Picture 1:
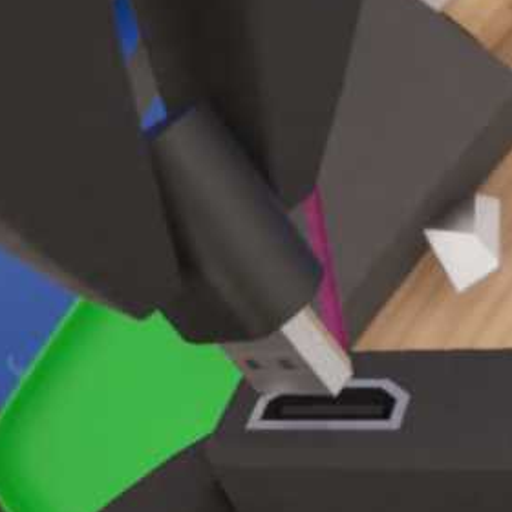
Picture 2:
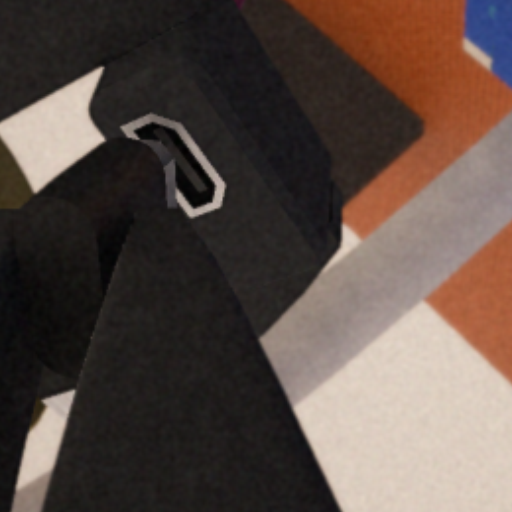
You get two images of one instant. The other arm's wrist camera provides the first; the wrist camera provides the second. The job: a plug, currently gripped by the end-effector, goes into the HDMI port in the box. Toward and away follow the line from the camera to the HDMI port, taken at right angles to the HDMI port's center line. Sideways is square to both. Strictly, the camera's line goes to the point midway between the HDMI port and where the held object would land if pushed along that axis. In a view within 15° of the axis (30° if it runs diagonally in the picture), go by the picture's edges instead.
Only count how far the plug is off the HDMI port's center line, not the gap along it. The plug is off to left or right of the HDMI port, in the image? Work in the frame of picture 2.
Left

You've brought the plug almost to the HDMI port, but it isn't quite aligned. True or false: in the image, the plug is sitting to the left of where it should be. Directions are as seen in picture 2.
True

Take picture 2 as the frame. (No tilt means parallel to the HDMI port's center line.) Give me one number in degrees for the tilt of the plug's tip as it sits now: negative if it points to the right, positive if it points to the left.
-15°

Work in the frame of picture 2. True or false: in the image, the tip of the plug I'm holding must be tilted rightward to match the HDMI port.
False

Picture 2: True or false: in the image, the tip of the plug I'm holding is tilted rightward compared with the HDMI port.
True

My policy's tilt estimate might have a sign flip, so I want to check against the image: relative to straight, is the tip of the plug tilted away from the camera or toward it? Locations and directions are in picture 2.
The tip is tilted away from the camera.

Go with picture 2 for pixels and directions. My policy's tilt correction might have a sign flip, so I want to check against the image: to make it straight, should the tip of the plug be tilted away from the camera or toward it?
The tip should be tilted toward the camera.

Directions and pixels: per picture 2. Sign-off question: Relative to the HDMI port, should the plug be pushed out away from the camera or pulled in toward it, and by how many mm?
In toward the camera, 1 mm

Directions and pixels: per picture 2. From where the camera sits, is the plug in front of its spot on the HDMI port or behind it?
behind

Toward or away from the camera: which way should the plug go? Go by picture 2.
Toward the camera

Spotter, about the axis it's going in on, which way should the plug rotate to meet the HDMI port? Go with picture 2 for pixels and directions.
Counterclockwise

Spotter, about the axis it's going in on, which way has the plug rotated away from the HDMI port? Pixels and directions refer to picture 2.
Clockwise

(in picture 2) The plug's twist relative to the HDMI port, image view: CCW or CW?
CW
